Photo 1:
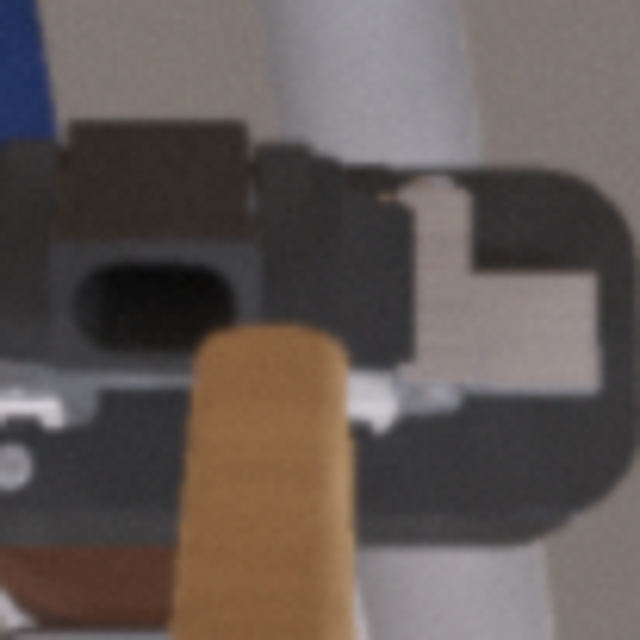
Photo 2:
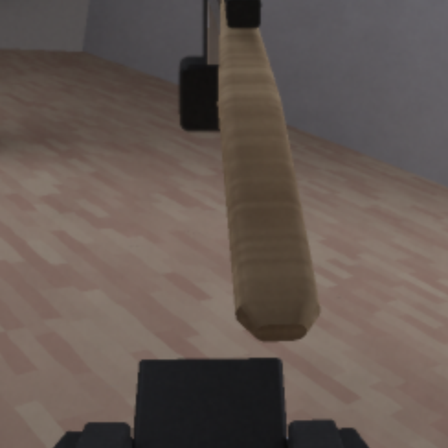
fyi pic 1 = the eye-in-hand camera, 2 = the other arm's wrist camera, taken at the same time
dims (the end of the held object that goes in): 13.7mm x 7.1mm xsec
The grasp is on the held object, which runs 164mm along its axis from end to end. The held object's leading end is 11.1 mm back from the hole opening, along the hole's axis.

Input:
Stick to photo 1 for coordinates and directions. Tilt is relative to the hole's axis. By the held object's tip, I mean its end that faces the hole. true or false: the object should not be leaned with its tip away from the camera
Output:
false
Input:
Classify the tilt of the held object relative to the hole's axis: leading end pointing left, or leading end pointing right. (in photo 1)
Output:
right
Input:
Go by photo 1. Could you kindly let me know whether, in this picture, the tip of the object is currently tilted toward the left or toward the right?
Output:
The tip is tilted toward the right.
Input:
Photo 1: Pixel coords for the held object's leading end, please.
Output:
(271, 347)
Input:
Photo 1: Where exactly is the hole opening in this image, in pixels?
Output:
(155, 308)
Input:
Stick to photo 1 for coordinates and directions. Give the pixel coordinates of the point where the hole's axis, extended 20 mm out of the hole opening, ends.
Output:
(154, 393)
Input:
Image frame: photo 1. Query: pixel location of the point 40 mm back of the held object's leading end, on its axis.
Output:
(265, 575)
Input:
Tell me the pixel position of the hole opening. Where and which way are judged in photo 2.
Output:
(211, 388)
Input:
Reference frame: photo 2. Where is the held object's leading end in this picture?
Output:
(280, 333)
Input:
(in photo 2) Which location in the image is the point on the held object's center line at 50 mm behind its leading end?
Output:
(254, 137)
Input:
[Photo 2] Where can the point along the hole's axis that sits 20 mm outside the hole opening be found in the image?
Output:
(212, 289)
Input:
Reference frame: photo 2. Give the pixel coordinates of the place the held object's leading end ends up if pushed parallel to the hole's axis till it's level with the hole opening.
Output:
(285, 389)
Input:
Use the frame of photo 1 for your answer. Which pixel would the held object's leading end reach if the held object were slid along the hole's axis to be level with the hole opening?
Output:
(267, 302)
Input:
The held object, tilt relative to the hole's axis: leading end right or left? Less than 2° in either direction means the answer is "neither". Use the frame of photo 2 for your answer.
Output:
right
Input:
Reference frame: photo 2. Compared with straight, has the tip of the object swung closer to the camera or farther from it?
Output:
farther
